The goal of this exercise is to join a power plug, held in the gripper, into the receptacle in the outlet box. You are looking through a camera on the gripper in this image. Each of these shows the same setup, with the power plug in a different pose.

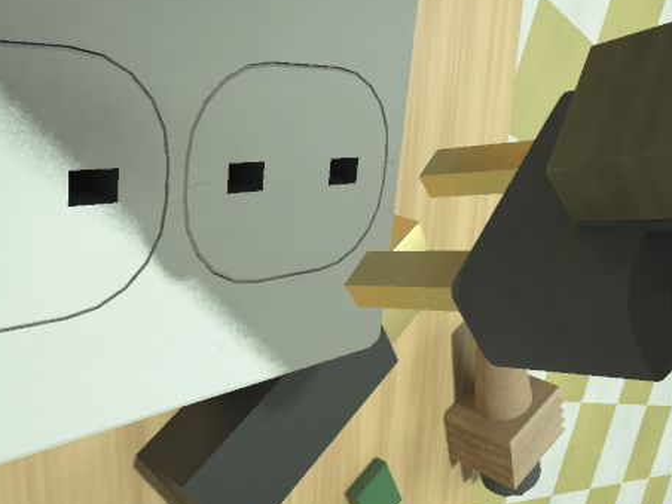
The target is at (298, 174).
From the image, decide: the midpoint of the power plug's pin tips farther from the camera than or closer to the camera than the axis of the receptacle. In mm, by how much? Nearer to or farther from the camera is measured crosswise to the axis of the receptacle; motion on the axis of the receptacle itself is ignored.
8 mm closer

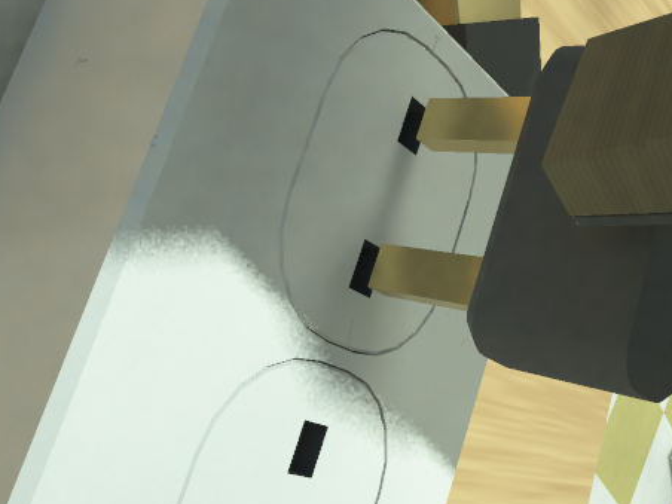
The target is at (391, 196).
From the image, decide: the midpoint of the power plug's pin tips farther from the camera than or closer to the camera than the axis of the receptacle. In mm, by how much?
0 mm

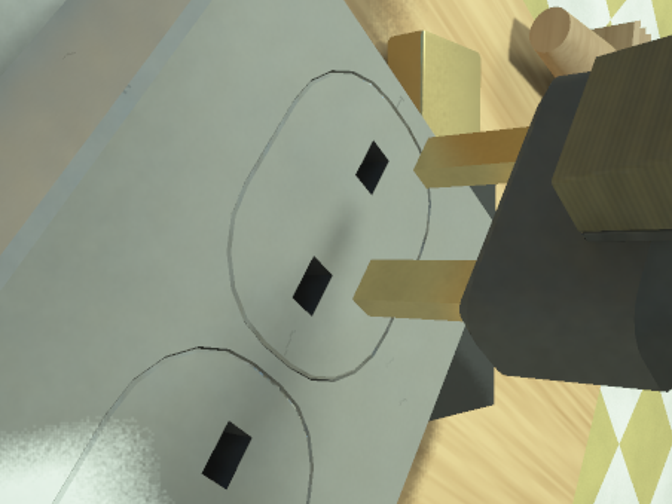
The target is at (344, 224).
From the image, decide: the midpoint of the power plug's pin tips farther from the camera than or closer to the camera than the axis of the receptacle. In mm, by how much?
0 mm

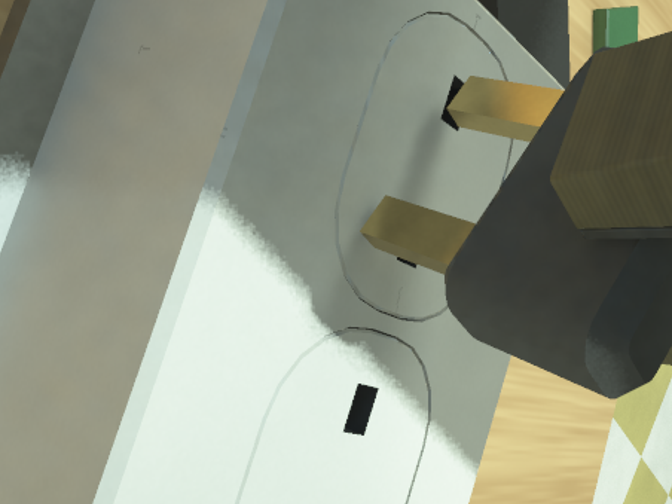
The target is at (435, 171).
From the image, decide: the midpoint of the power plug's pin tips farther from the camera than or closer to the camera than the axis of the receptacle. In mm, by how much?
6 mm closer

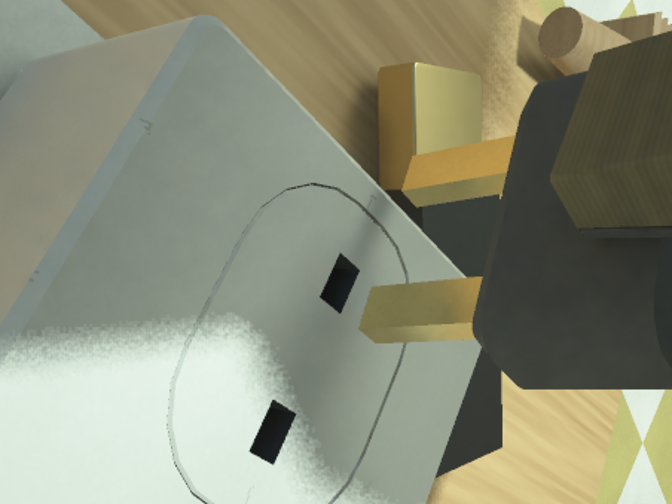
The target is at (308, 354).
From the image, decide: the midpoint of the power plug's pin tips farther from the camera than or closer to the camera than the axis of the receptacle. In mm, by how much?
8 mm farther

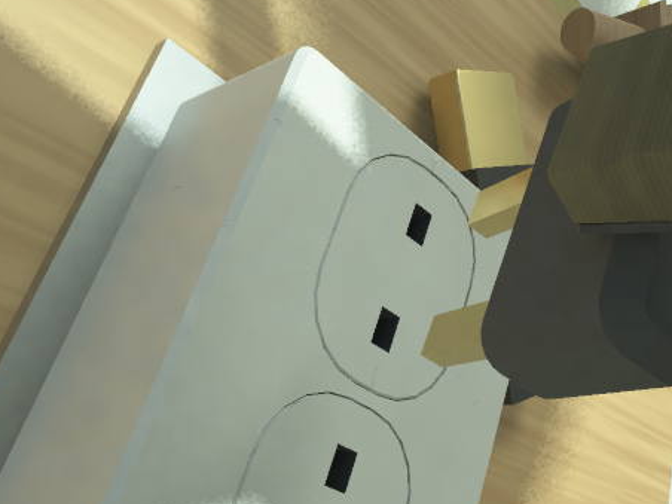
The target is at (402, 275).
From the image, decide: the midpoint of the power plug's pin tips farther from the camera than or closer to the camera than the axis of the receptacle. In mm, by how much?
15 mm closer

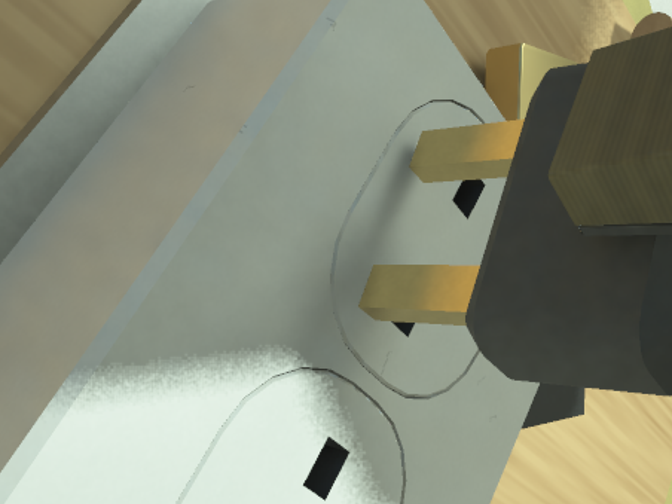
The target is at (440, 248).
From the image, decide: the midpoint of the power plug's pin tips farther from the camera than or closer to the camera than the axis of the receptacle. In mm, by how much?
12 mm closer

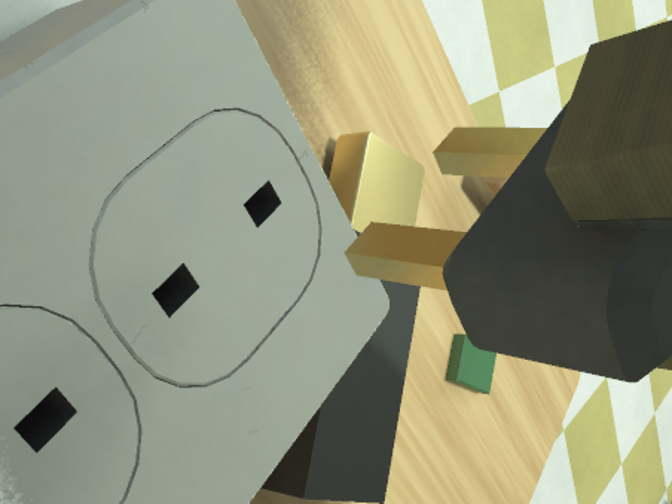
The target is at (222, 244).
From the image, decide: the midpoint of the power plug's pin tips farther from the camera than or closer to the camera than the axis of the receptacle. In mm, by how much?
7 mm farther
